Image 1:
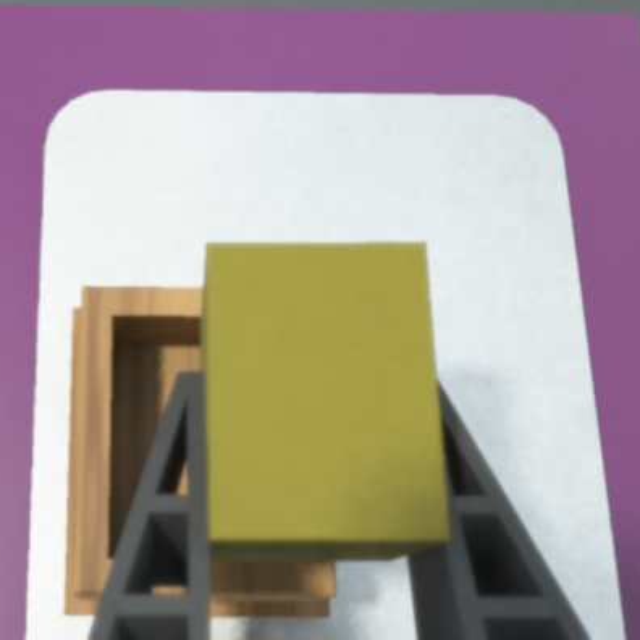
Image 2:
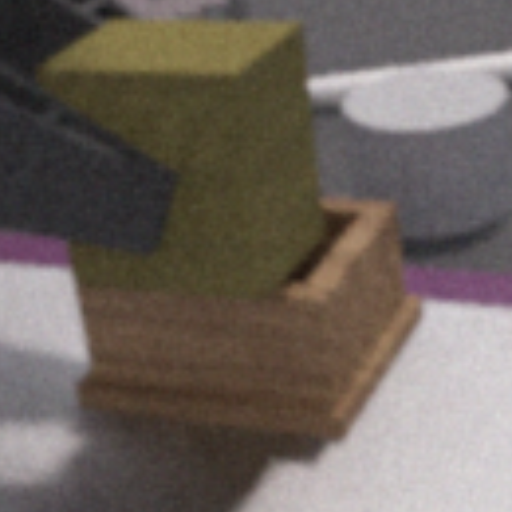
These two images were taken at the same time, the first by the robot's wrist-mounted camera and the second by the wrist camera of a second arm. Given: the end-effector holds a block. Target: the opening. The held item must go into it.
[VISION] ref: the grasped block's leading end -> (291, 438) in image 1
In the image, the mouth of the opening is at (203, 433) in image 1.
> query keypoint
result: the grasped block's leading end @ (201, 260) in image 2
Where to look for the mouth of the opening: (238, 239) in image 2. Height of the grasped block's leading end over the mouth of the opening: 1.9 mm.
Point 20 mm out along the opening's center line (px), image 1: (216, 400)
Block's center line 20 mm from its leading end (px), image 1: (309, 407)
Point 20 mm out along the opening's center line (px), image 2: (220, 113)
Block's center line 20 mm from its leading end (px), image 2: (182, 128)
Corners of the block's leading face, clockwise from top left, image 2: (73, 286), (144, 224), (325, 235), (264, 301)
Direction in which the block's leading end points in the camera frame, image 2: [0.10, 0.90, 0.43]
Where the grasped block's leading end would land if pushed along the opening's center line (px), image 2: (203, 272)
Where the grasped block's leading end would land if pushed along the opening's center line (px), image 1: (289, 441)
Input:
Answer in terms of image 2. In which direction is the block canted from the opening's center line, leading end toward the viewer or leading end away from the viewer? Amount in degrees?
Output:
3 deg toward
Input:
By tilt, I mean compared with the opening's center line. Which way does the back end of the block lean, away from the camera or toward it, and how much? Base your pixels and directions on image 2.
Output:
Away from the camera, 3 degrees.
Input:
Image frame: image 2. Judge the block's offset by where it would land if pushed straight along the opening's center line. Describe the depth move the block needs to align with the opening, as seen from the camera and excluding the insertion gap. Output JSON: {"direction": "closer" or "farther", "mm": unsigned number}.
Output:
{"direction": "farther", "mm": 9}
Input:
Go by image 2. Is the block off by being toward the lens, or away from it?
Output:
Toward the lens, 9 mm.
